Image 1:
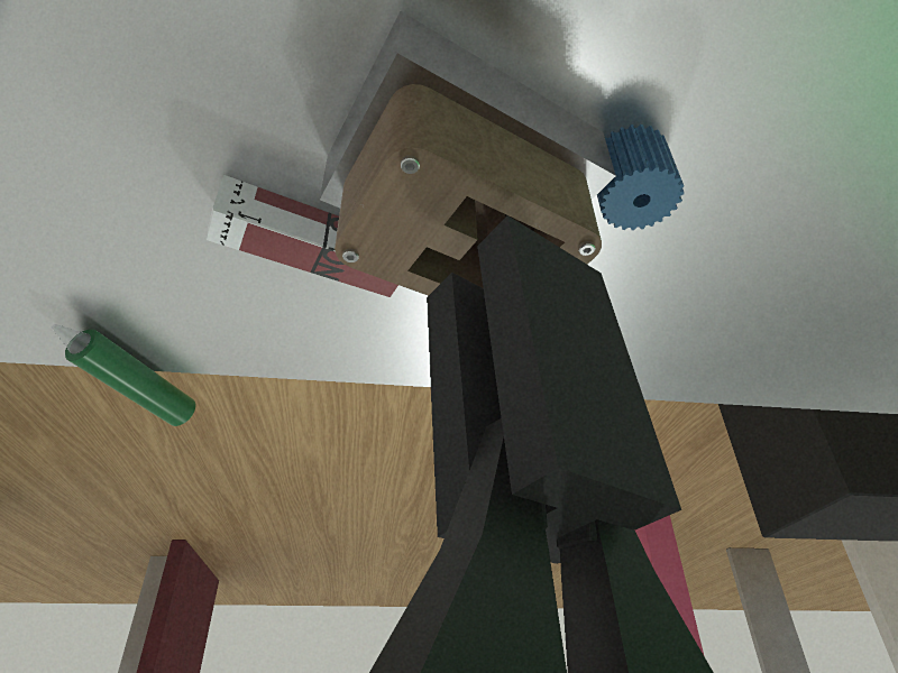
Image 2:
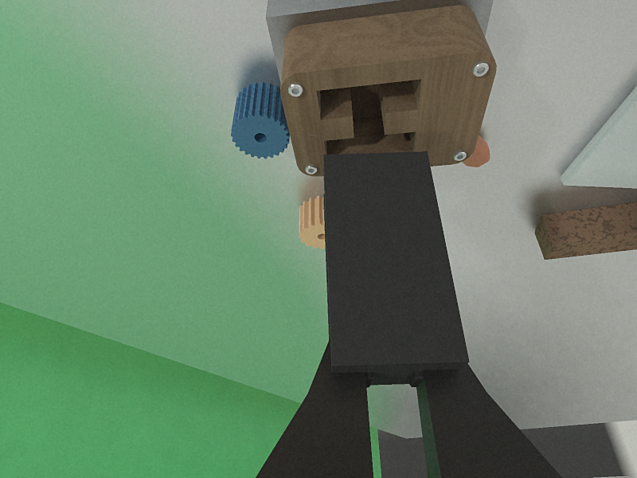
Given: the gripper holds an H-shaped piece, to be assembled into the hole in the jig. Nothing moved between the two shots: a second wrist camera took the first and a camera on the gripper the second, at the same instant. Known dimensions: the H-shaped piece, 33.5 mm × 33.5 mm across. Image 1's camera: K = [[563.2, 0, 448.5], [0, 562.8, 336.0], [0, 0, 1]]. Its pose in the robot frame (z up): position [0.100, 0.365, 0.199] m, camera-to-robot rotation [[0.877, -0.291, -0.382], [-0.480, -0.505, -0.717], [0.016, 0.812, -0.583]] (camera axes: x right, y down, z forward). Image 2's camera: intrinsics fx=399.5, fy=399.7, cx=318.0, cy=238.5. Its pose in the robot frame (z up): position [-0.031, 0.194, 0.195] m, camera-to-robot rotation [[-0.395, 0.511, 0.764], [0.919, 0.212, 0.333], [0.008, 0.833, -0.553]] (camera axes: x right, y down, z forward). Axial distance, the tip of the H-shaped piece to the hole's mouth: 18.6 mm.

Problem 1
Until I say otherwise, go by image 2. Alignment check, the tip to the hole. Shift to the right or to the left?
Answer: right

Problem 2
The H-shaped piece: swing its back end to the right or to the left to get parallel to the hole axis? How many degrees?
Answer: 0°

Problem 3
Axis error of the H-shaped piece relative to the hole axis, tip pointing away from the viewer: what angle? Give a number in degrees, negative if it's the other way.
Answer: -5

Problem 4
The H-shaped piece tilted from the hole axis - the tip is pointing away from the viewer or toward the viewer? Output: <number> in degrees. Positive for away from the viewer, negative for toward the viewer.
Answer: -5

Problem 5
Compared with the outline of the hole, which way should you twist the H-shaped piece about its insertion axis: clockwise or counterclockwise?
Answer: Twist it counterclockwise.

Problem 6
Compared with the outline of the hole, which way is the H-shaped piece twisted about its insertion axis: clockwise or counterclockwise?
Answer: It's twisted clockwise.

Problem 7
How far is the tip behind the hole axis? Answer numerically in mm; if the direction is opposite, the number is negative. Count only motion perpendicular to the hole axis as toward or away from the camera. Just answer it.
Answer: 10.3

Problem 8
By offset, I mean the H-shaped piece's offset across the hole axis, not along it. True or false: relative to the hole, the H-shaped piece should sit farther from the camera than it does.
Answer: False
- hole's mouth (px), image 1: [484, 257]
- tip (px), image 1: [512, 285]
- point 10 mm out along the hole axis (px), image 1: [486, 282]
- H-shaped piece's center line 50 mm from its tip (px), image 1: [543, 449]
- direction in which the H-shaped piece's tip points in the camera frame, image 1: [-0.06, -0.76, 0.65]
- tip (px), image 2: [370, 183]
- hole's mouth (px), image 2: [369, 126]
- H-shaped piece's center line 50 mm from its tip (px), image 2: [384, 319]
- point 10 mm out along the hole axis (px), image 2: [371, 145]
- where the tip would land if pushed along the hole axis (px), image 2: [366, 147]
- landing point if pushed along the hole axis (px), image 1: [507, 236]
